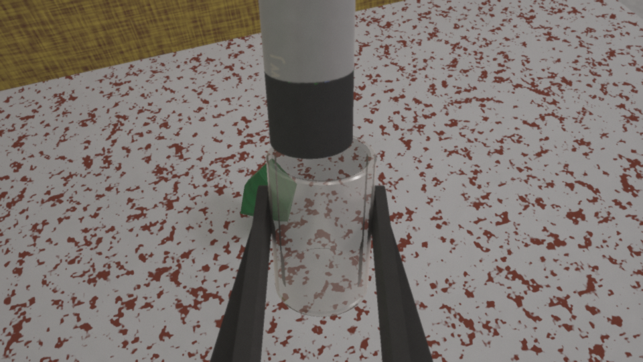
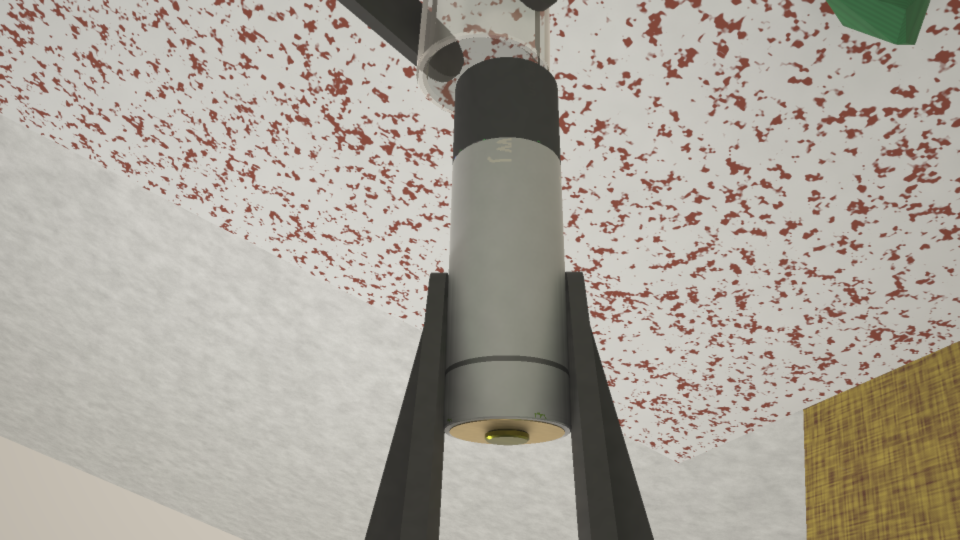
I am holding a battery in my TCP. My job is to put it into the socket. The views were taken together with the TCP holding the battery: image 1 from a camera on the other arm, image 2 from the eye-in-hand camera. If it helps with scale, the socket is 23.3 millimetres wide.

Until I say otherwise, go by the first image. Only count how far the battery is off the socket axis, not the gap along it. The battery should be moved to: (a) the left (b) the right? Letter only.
b
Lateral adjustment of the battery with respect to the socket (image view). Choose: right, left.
Right
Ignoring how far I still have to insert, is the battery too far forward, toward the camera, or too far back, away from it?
It's too far back.
